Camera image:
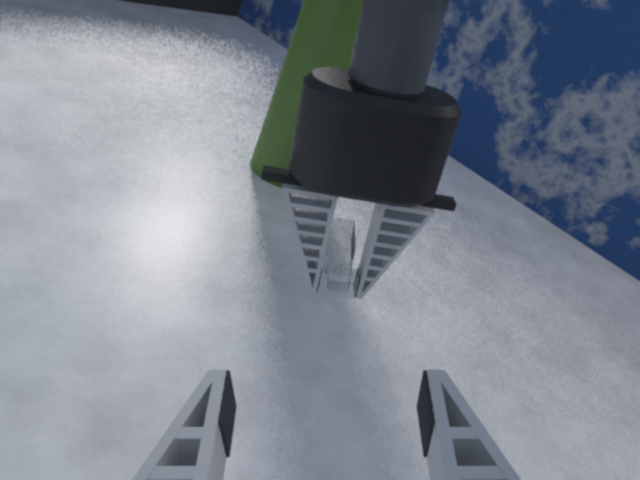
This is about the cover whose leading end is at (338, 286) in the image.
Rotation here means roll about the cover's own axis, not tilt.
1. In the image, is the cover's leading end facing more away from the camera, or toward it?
toward
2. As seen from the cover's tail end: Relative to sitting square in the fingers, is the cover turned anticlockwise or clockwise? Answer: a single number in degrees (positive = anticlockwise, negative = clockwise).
-3
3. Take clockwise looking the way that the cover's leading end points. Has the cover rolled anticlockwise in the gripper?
no
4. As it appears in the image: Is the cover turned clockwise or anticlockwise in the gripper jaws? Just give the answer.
anticlockwise
